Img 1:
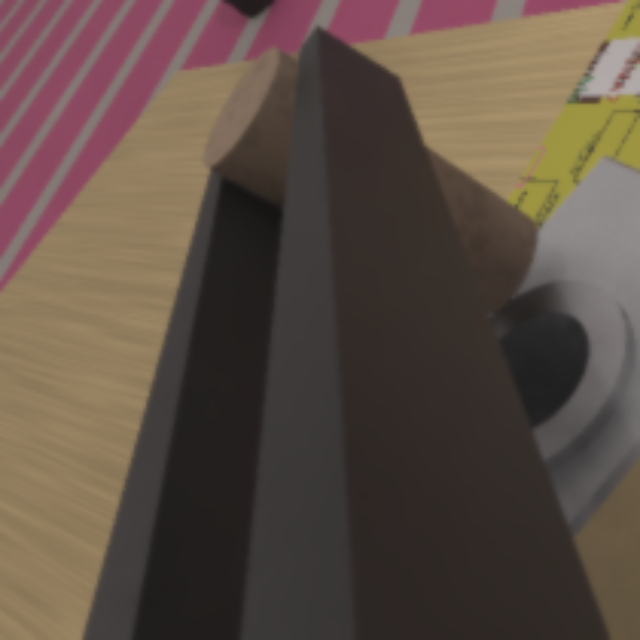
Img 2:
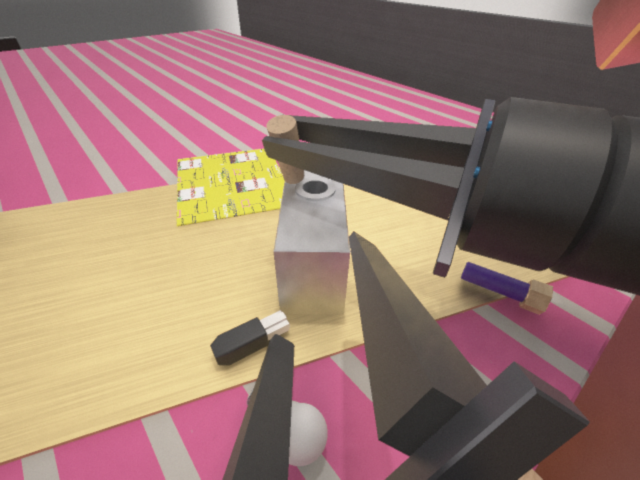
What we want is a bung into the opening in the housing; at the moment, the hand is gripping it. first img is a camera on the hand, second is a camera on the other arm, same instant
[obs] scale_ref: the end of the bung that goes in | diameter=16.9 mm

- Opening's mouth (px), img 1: (529, 372)
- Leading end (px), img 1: (502, 264)
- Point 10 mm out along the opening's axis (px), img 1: (481, 321)
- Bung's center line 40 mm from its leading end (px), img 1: (259, 117)
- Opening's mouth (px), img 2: (315, 187)
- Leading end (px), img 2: (294, 176)
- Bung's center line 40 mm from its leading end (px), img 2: (282, 128)
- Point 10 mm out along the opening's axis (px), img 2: (315, 174)
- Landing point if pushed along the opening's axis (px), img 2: (294, 180)
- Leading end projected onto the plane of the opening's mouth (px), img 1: (515, 279)
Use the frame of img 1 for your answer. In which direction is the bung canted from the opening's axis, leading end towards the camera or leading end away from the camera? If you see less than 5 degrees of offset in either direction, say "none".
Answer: Towards
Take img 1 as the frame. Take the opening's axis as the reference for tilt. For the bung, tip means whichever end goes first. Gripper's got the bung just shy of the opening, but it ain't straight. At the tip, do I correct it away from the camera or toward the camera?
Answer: Away
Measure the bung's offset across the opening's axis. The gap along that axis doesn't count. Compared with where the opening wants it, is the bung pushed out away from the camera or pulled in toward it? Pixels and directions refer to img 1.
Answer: Pushed out
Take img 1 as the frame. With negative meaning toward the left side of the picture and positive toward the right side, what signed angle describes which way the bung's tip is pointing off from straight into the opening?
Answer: +15°
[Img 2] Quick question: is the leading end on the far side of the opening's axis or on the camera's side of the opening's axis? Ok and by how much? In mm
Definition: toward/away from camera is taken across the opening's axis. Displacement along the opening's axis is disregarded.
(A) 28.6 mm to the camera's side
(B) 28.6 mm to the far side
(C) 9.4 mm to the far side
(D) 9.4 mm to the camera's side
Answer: C
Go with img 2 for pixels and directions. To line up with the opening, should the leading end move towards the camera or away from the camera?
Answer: Towards
